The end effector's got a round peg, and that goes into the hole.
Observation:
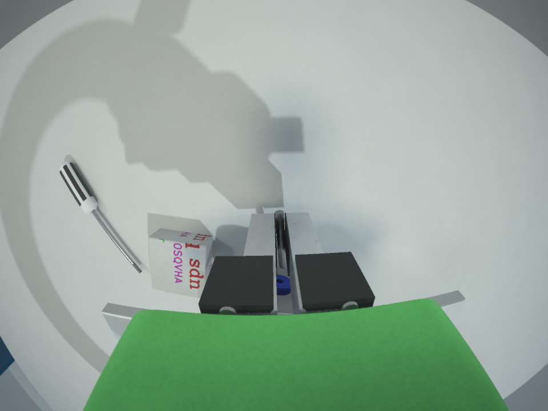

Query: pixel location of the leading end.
(282, 267)

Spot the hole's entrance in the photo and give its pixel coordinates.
(279, 281)

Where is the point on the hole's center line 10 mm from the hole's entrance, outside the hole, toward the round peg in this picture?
(282, 267)

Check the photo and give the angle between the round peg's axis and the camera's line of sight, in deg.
48°

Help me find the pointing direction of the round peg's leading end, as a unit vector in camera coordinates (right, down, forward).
[0.06, 0.89, 0.46]

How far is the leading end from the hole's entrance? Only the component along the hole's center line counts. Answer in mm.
9.8 mm

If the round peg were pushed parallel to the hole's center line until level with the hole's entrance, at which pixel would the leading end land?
(279, 280)

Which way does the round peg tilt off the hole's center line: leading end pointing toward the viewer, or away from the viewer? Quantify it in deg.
away, 18°

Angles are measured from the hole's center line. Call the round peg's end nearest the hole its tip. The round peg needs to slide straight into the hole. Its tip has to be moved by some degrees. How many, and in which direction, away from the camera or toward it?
18 degrees, toward the camera.

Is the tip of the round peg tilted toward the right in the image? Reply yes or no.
yes

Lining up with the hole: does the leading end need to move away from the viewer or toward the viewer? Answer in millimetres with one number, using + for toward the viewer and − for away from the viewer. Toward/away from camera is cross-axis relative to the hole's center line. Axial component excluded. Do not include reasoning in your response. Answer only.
+0.8

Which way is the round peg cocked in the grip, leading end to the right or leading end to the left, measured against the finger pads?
right

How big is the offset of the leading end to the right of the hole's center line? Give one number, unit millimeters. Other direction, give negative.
-0.1

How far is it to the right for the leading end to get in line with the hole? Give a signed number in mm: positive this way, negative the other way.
+0.1
